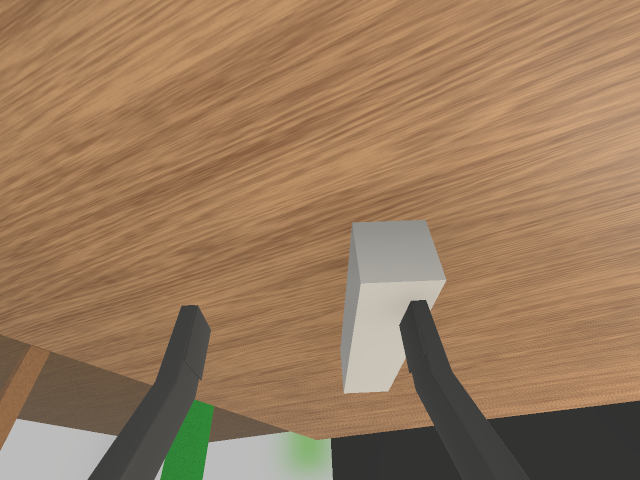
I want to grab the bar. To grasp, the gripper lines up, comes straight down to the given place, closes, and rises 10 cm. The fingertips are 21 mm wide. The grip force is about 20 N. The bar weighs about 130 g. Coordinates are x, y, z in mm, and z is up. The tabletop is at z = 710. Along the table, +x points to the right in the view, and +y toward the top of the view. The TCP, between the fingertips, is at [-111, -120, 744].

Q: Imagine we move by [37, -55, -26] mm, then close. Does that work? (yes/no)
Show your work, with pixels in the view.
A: Open fingertips: [304, 318] and [439, 314]
Their height above the table: 8 mm
Way in: clear.
The fingers overlap it by 23 mm from their tips.
Width at the pads: 32 mm
Once gripped, the pads press on it head-on.
Weight: about 130 g
Center of mass: [374, 327], 1 mm horizontally from the middle of where it's gripped
The pads can hold that.
Answer: yes

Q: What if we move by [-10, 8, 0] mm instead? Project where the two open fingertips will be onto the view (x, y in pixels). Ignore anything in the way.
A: [173, 309] and [383, 304]
